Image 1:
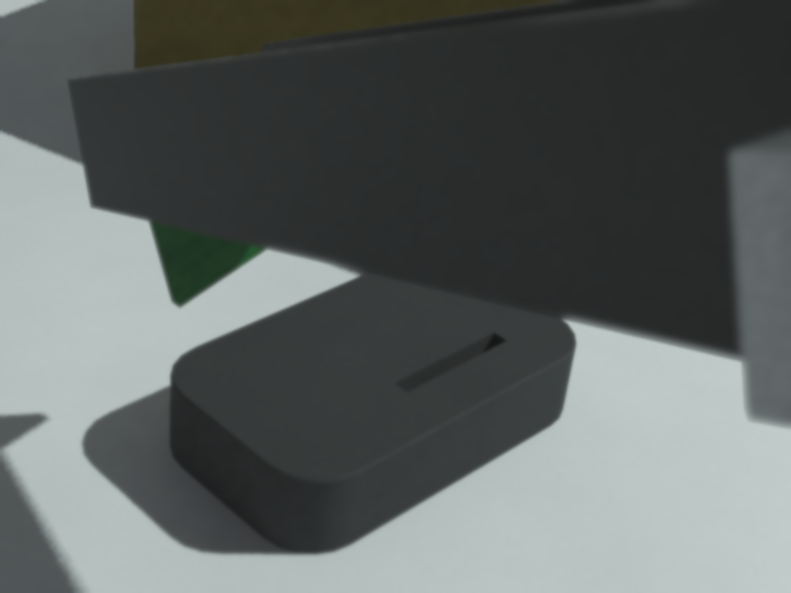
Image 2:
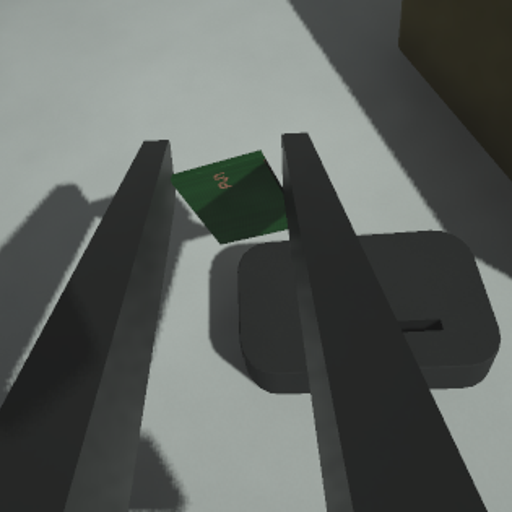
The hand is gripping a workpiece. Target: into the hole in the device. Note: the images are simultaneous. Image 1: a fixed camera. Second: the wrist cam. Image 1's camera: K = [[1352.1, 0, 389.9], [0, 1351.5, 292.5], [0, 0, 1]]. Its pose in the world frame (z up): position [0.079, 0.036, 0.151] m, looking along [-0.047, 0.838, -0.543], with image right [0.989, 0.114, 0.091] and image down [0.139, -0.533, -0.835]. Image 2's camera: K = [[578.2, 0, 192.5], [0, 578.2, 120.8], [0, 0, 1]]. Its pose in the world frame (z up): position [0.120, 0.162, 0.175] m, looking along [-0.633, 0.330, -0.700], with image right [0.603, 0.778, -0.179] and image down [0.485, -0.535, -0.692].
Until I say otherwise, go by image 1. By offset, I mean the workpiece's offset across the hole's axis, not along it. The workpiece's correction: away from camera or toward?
Away from the camera.

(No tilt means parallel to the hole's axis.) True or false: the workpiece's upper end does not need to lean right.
false

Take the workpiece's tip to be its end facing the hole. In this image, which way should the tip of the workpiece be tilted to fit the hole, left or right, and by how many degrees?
Left, 10 degrees

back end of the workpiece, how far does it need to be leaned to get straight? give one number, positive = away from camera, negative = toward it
+11°

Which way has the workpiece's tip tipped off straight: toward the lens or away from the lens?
Away from the lens, by 11°.

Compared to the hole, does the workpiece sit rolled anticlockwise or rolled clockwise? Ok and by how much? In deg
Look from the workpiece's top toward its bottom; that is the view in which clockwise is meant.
0 degrees
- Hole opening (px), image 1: [452, 361]
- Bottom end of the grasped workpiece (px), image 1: [236, 265]
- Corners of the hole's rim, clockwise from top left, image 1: [394, 383], [494, 332], [507, 340], [407, 392]
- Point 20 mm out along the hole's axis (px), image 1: [466, 263]
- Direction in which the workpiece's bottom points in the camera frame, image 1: [0.09, 0.72, 0.69]
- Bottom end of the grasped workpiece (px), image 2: [260, 233]
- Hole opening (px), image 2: [394, 326]
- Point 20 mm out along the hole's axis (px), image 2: [399, 291]
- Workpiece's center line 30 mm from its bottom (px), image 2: [217, 170]
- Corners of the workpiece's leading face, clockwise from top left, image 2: [220, 238], [301, 220], [302, 226], [220, 245]
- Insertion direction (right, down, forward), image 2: [0.18, 0.69, 0.70]
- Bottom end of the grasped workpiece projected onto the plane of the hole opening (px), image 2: [267, 273]
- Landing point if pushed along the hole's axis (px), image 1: [232, 379]

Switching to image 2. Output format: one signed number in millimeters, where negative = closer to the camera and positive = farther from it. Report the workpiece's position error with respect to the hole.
15
